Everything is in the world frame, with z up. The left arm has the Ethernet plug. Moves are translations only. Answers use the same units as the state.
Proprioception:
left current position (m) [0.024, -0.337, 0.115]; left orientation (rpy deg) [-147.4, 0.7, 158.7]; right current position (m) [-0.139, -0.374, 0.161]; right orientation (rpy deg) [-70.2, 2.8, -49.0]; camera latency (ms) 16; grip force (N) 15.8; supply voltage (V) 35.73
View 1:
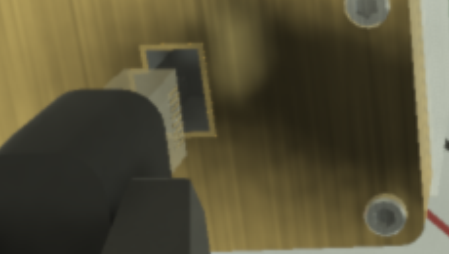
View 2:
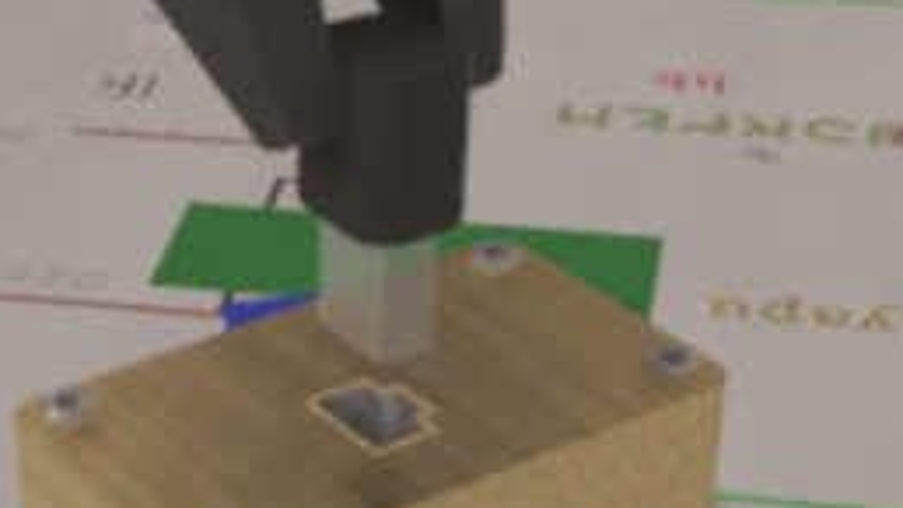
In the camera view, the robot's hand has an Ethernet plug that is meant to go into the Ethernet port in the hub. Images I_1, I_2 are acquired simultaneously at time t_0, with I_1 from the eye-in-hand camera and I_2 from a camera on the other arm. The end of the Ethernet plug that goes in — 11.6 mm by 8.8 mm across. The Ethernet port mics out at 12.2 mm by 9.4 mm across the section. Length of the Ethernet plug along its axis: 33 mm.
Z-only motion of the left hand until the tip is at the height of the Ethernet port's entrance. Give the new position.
[0.024, -0.337, 0.104]
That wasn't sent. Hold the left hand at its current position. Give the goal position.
[0.024, -0.337, 0.115]
